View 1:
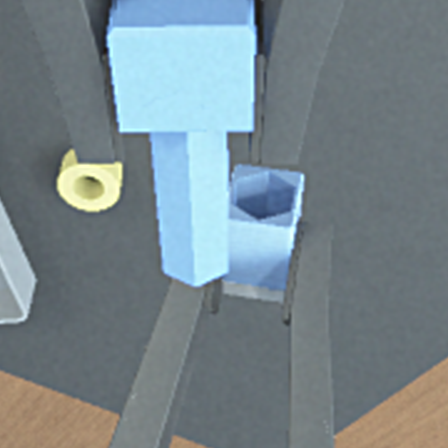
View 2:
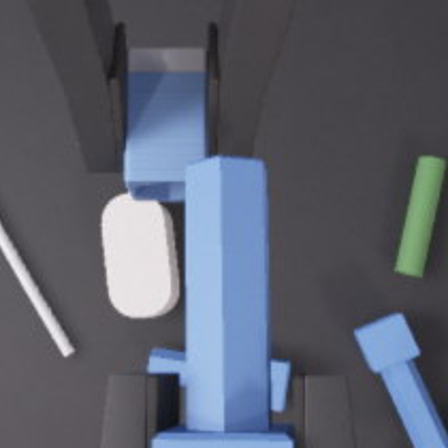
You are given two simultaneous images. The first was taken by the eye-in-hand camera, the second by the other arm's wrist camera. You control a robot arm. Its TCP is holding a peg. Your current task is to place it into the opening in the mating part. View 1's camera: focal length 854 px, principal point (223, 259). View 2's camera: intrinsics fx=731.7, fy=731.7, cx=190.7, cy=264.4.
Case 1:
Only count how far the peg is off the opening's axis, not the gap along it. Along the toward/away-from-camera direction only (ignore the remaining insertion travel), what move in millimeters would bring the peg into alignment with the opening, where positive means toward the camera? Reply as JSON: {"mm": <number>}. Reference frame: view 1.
{"mm": -19.9}

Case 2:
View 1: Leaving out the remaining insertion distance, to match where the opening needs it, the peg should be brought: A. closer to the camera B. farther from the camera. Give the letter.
B

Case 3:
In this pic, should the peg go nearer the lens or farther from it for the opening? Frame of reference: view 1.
Farther

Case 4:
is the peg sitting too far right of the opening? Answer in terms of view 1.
no

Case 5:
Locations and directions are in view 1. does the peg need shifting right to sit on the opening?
yes

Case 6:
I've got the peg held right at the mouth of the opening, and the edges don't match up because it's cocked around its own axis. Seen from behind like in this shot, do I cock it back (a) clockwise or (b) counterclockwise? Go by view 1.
a

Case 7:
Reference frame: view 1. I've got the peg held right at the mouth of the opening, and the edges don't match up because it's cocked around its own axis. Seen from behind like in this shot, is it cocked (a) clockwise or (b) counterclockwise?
b
